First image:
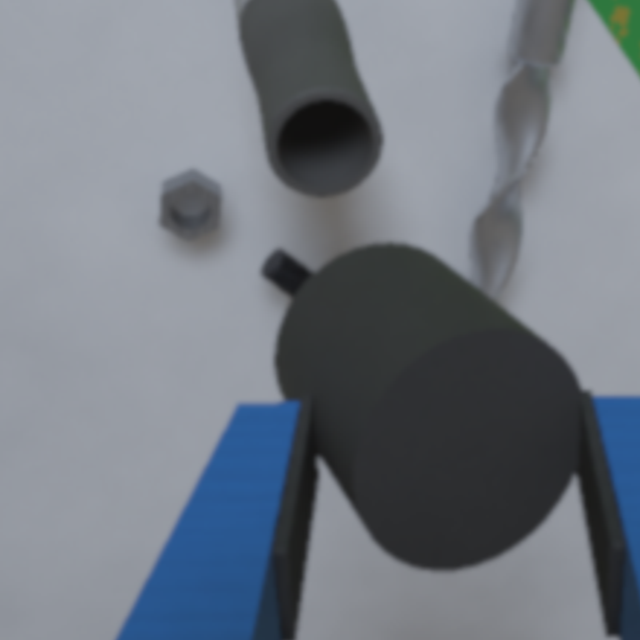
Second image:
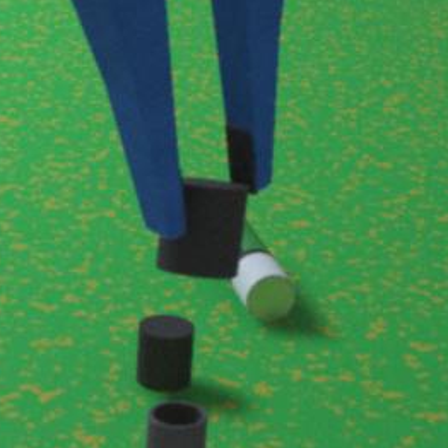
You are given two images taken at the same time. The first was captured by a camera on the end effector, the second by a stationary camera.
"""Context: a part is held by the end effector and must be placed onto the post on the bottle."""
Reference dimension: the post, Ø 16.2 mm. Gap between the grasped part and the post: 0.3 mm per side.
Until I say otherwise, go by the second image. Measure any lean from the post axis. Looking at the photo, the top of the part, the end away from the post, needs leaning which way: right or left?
left

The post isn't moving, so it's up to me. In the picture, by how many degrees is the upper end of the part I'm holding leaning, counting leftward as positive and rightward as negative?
-3.1°

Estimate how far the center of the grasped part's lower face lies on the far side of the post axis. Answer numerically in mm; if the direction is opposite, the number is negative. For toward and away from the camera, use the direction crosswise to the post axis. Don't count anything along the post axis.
-2.5

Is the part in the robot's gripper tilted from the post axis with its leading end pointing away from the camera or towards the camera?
Towards
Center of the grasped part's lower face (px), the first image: (375, 342)
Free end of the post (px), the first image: (325, 144)
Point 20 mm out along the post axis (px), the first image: (344, 210)
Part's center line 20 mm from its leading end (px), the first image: (460, 435)
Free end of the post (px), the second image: (177, 414)
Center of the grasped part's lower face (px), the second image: (196, 271)
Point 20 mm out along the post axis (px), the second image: (182, 346)
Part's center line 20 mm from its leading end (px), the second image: (206, 193)
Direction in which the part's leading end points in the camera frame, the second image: [-0.11, 0.97, 0.21]
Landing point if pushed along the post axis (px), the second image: (186, 419)
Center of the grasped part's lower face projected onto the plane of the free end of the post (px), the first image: (326, 168)
